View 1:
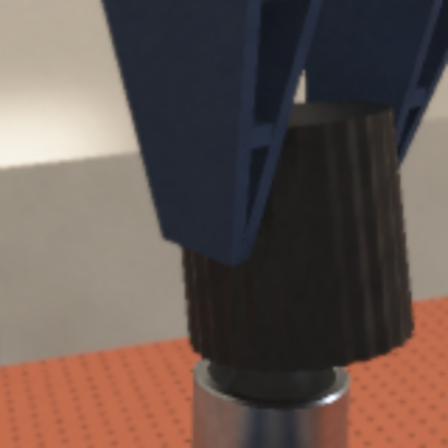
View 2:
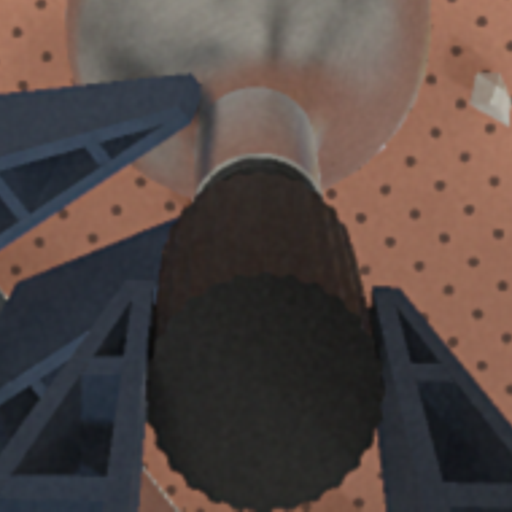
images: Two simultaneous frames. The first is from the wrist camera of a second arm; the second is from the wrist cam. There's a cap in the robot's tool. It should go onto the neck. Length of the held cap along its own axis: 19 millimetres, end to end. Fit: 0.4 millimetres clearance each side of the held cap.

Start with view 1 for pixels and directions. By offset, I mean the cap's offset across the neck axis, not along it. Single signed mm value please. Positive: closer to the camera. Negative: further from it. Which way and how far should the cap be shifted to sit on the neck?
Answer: -1.5
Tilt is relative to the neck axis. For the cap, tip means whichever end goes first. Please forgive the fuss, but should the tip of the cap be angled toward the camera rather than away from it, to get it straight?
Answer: No
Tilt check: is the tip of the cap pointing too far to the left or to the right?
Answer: right
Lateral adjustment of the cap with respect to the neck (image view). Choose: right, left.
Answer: Left
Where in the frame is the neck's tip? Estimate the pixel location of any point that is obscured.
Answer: [271, 370]
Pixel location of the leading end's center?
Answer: [300, 332]
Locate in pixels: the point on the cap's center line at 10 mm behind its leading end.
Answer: [290, 214]
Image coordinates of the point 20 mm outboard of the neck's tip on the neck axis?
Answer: [279, 142]
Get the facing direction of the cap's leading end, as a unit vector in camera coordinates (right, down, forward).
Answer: [0.09, 1.00, -0.04]
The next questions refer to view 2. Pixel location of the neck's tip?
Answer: [258, 217]
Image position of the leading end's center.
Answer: [258, 270]
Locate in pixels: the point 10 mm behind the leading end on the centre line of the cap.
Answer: [261, 329]
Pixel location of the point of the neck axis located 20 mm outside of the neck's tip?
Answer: [266, 367]
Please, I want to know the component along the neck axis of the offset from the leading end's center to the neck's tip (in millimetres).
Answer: 4.1
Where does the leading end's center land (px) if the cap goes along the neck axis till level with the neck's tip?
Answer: [257, 243]
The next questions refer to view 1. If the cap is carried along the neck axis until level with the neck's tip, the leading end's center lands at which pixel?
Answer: [299, 380]
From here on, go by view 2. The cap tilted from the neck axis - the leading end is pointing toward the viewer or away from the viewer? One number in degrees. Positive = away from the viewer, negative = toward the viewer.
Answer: 8
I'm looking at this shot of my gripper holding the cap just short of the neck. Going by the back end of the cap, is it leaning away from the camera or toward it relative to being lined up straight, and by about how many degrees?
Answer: Toward the camera, 8°
